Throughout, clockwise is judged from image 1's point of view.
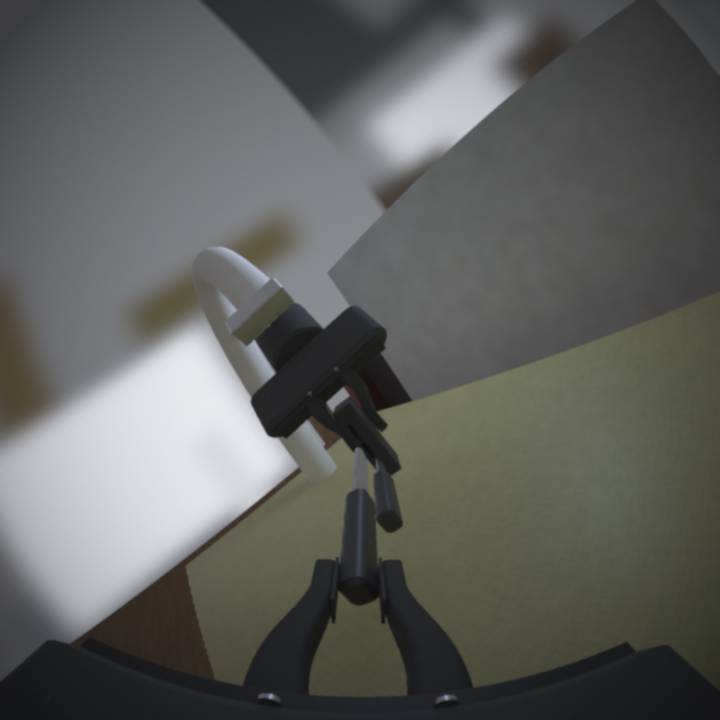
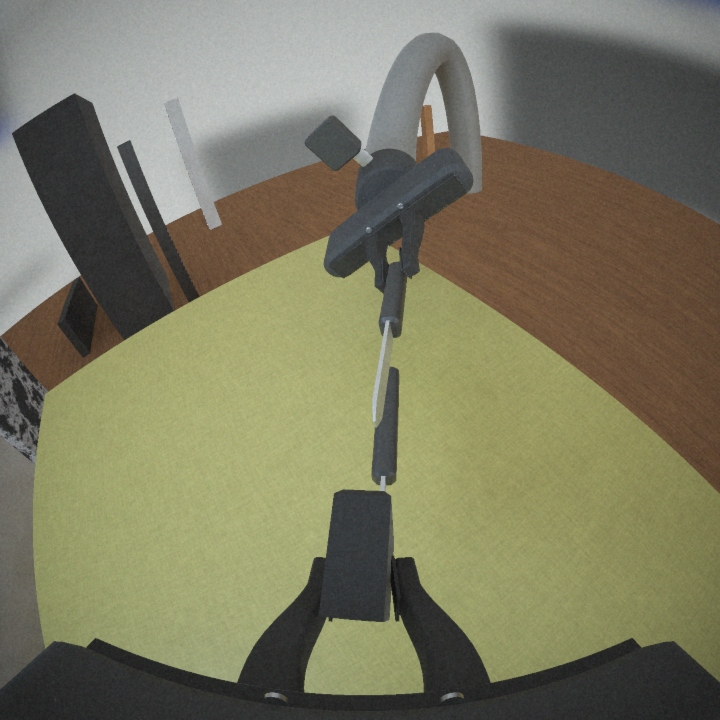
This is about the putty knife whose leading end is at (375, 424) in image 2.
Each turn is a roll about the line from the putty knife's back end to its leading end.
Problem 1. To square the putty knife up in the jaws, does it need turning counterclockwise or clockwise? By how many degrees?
Clockwise, 30.3°

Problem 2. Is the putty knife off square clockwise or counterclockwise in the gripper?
Counterclockwise
